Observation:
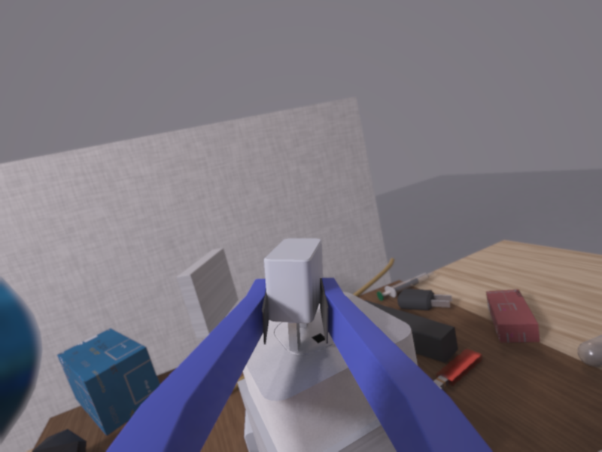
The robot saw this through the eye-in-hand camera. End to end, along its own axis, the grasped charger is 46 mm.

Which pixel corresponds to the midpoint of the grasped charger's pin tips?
x=300, y=336

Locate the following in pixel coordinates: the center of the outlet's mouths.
x=309, y=329

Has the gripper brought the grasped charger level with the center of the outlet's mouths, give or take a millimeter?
yes

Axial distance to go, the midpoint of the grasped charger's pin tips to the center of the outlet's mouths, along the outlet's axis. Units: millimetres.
1.0 mm

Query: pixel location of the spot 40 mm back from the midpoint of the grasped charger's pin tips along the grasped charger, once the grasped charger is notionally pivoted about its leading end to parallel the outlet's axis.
x=280, y=261

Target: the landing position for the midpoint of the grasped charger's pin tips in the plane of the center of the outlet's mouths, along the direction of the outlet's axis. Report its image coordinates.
x=300, y=337

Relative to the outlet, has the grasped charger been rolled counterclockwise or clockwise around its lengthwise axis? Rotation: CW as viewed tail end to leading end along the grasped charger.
clockwise

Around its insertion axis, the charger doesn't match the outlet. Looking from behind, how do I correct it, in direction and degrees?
Counter-clockwise by 36°

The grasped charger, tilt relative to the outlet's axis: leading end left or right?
left

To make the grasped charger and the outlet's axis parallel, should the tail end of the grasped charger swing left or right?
left

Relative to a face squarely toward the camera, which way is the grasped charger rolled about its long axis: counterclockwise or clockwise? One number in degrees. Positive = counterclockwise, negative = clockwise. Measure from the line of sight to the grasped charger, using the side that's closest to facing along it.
-14

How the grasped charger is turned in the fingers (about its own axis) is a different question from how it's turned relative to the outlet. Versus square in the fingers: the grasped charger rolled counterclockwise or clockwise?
clockwise

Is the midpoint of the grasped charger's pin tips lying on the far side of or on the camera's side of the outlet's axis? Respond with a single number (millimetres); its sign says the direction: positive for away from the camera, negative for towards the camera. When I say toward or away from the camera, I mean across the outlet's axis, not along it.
-5.5
